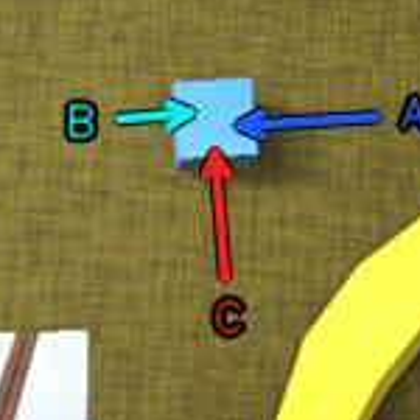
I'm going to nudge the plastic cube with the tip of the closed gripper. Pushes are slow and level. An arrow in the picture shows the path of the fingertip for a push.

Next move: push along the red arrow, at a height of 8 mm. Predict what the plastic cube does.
It slides along with almost no turn.
